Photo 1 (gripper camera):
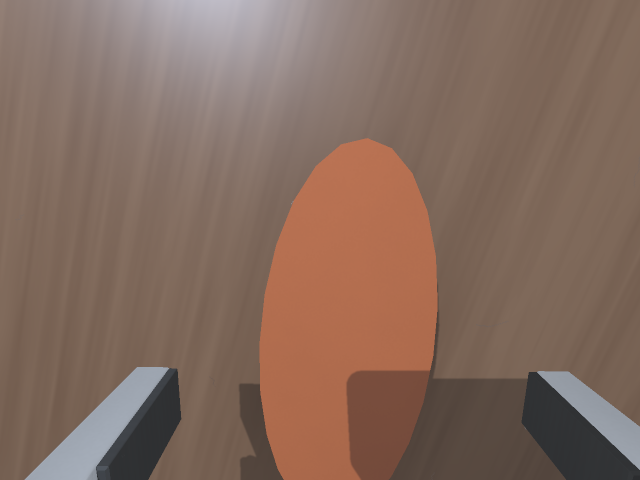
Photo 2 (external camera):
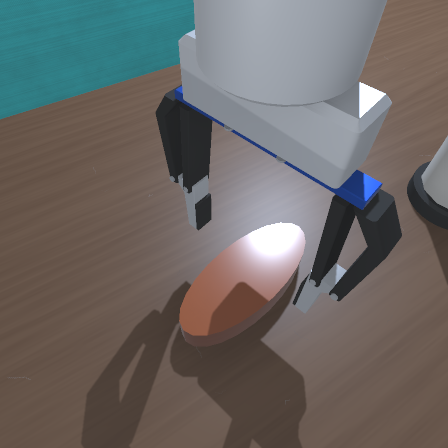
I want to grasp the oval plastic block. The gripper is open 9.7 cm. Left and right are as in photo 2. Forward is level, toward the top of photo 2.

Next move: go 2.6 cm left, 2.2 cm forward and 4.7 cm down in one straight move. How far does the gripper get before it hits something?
About 3.1 cm
